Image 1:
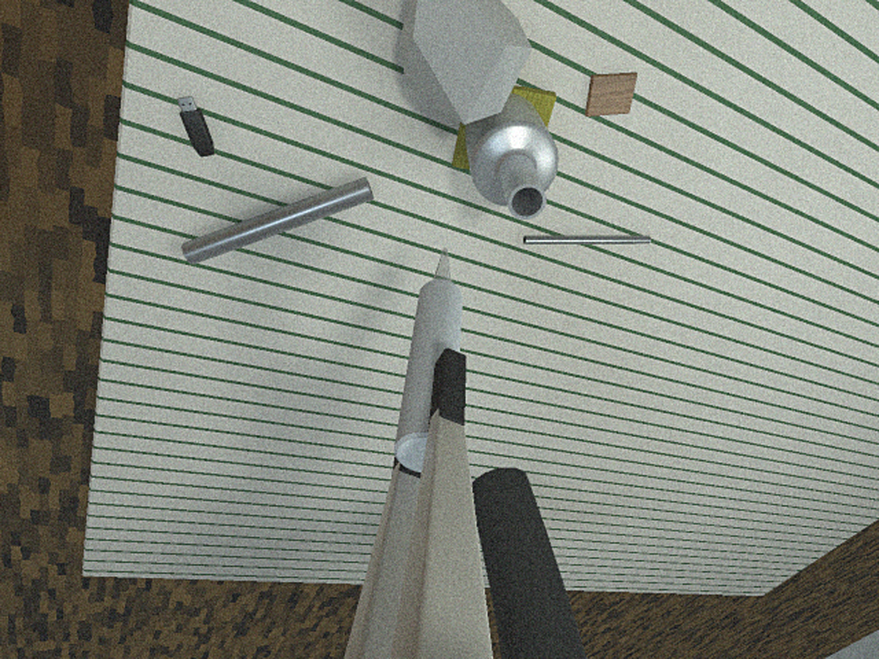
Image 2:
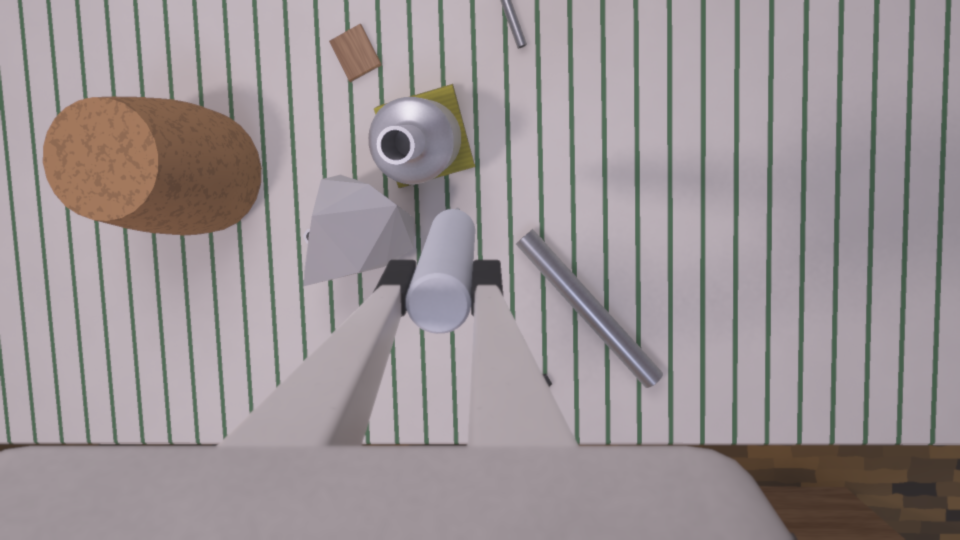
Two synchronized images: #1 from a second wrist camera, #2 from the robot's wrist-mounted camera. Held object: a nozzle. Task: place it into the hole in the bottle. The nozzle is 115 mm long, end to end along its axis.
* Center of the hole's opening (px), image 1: [527, 202]
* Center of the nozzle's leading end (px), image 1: [445, 249]
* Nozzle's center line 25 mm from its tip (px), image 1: [442, 279]
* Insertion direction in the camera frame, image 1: [-0.01, -0.61, 0.79]
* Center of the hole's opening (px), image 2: [395, 145]
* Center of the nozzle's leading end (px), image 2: [457, 209]
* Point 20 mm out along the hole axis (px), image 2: [387, 147]
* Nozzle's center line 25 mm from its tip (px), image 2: [454, 222]
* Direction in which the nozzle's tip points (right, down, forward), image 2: [0.00, -0.31, 0.95]
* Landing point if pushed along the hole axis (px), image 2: [460, 203]
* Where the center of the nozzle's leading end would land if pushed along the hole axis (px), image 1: [444, 232]
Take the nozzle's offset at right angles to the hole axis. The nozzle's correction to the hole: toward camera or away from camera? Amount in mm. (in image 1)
Toward camera, 6.1 mm.
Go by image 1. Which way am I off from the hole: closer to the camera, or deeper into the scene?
Deeper into the scene.
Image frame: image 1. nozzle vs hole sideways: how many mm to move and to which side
40.2 mm, right
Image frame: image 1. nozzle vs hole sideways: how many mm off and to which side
40.2 mm, left
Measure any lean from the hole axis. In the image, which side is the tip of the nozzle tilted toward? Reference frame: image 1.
Right
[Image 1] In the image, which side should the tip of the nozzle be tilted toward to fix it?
Left
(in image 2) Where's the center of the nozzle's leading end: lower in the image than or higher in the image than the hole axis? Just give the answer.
Lower
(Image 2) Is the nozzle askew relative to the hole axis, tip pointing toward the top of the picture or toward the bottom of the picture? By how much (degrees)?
Up, 4°
